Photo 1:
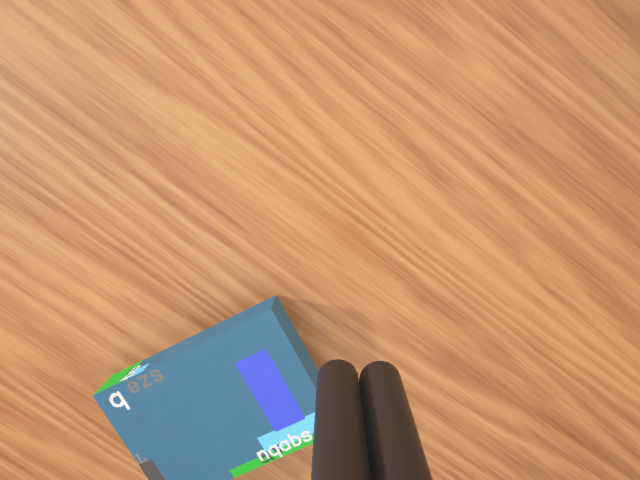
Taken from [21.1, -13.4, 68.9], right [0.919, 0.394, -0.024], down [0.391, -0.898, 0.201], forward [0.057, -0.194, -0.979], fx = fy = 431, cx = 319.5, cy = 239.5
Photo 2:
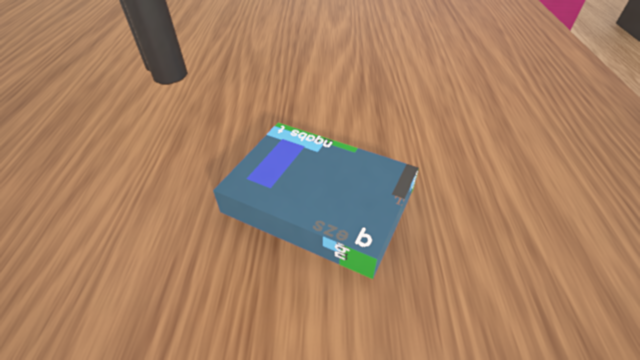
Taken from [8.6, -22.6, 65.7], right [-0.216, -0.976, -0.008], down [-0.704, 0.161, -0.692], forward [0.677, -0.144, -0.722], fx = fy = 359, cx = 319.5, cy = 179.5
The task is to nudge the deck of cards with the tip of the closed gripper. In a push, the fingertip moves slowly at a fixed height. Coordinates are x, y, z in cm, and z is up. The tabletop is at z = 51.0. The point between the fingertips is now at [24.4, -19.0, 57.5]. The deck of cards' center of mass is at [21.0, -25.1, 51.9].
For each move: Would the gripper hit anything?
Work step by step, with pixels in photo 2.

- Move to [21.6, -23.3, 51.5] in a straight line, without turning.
Path of the gripper's tip: [167, 72] to [283, 192]
Height above the table: 6.5 cm to 0.5 cm
After 6.3 cm, a finger hits the deck of cards at [264, 185].
Answer: Yes.
